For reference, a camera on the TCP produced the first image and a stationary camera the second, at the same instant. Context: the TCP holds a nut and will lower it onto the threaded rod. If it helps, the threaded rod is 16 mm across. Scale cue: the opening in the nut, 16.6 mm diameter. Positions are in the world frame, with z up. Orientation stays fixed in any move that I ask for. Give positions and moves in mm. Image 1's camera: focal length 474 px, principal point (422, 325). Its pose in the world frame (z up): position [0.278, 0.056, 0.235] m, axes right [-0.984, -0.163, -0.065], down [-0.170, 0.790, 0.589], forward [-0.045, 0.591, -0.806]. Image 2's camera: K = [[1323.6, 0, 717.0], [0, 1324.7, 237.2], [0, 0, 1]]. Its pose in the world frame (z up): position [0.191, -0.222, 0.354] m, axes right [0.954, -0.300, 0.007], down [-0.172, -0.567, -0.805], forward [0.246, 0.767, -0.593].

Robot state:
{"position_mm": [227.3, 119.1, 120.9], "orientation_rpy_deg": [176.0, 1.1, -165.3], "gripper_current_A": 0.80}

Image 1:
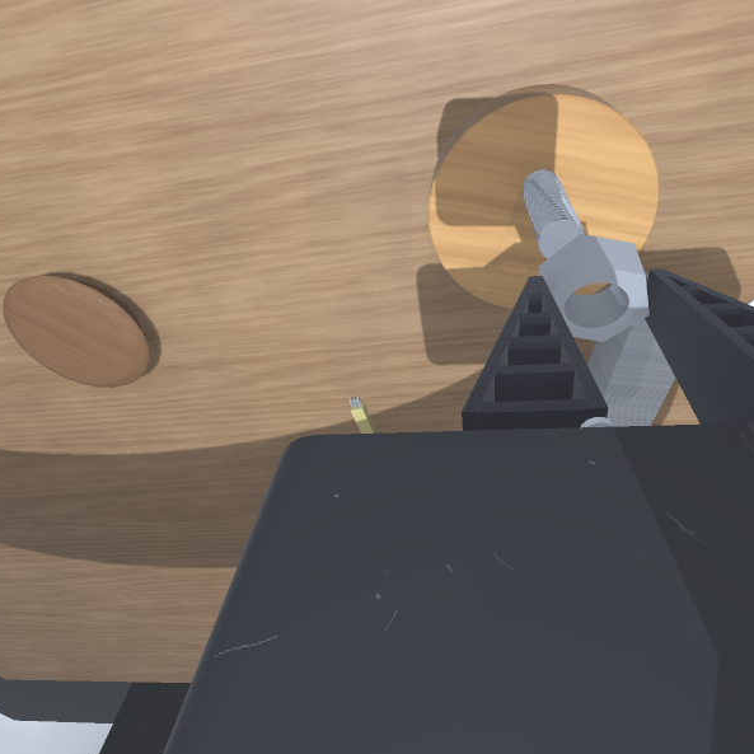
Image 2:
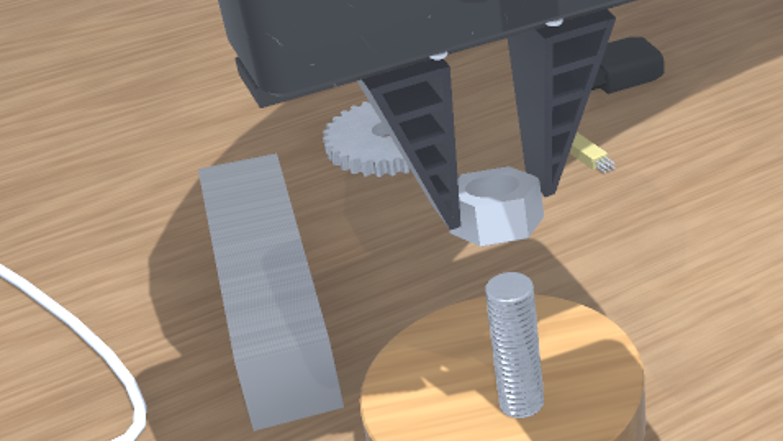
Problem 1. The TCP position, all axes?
[227.3, 119.1, 120.9]
